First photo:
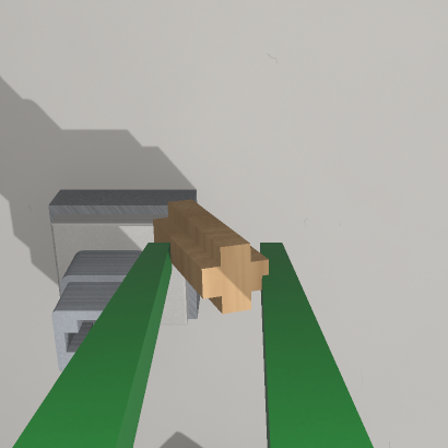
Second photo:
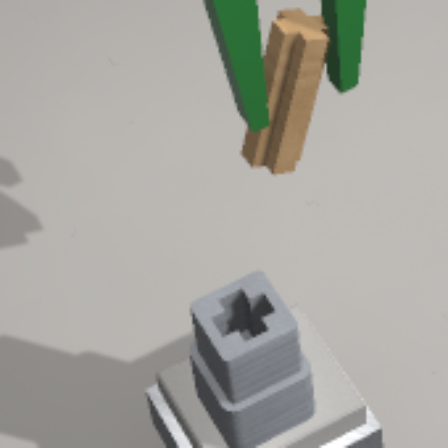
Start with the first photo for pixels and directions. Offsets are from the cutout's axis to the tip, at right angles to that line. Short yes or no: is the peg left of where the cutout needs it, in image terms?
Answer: No
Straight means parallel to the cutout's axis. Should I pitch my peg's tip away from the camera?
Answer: No.
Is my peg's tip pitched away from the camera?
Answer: Yes.
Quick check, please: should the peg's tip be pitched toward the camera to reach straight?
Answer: Yes
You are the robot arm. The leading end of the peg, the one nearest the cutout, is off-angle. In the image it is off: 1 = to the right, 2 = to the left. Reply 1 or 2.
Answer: 2
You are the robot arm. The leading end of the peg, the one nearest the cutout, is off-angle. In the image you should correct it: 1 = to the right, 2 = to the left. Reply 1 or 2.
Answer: 1
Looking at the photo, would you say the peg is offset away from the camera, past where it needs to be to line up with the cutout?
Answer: No
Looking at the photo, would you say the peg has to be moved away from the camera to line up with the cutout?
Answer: Yes
